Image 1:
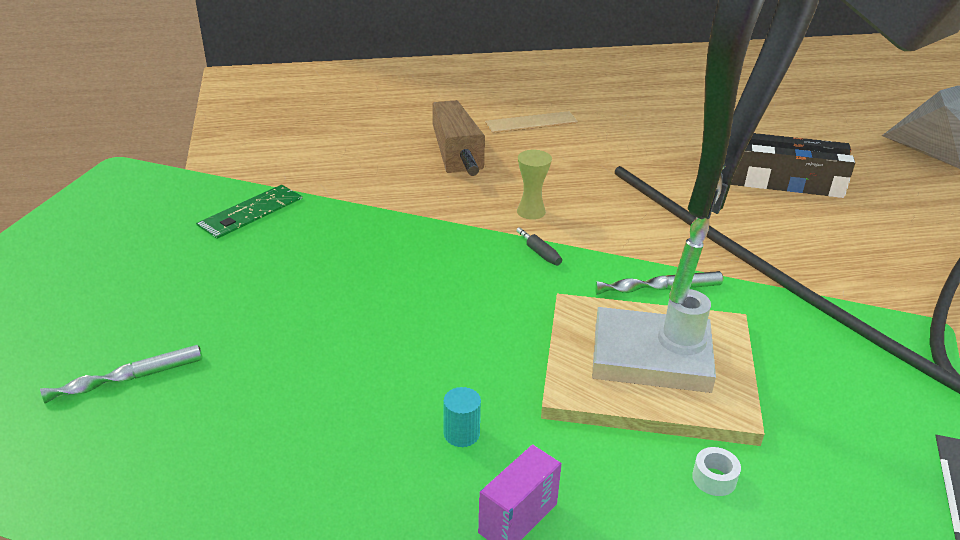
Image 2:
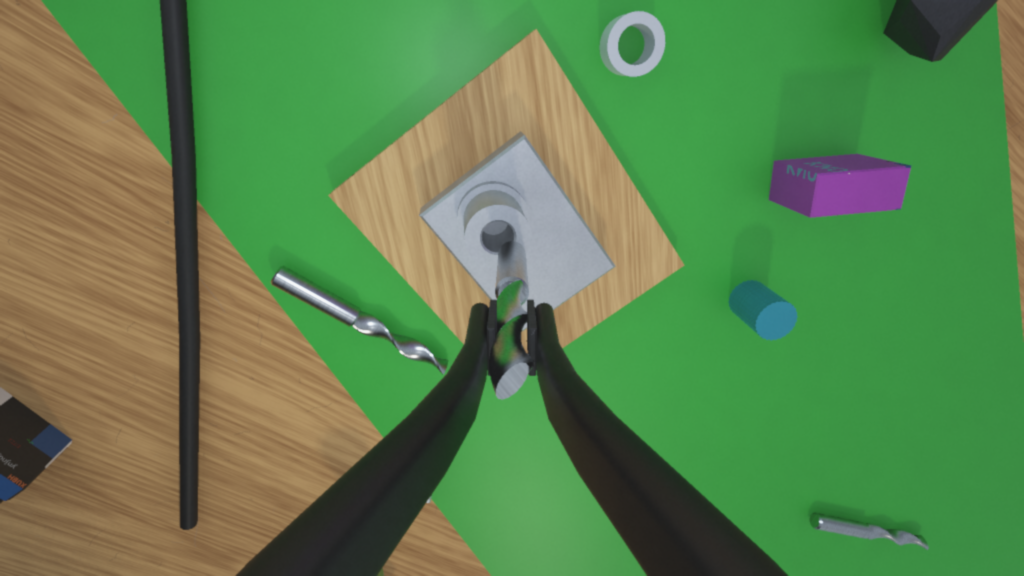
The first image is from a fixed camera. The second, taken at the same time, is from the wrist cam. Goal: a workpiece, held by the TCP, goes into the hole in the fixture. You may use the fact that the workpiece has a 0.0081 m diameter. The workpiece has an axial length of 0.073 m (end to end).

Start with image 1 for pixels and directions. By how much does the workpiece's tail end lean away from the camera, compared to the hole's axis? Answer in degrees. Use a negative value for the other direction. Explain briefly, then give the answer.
Leading end at (676, 299)
30 mm back along its center line: (693, 246)
If it were straight, that would be at (687, 247)
The difference has a component of 2.6 px further from the camera
At about 1.21 px/mm, that's 2.6 / 1.21 = 2.1 mm
Its tail end leans asin(2.1 / 30) = 4° that way, so its leading end points nearer to the camera
So: 4
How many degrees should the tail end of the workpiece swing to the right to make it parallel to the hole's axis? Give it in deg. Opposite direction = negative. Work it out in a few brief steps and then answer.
Leading end at (676, 299)
30 mm back along its center line: (693, 246)
If it were straight, that would be at (687, 247)
The difference has a component of 6.1 px to the right
At about 2.26 px/mm, that's 6.1 / 2.26 = 2.7 mm
Its tail end leans asin(2.7 / 30) = 5° that way, so its leading end points to the left
So: -5
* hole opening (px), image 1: (690, 301)
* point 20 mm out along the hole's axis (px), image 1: (697, 267)
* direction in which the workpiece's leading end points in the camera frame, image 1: [-0.13, 0.82, 0.55]
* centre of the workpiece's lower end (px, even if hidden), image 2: (512, 253)
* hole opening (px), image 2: (498, 237)
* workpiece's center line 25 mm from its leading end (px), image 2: (512, 282)
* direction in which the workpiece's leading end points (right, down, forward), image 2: [0.00, -0.35, 0.94]
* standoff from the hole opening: 0.5 mm
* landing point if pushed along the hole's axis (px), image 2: (511, 253)
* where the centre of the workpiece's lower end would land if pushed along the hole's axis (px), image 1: (676, 300)
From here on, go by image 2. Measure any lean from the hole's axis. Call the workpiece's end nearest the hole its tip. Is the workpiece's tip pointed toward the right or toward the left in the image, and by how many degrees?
Toward the right, 5°
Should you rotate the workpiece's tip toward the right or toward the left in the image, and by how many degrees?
Toward the left, 5°
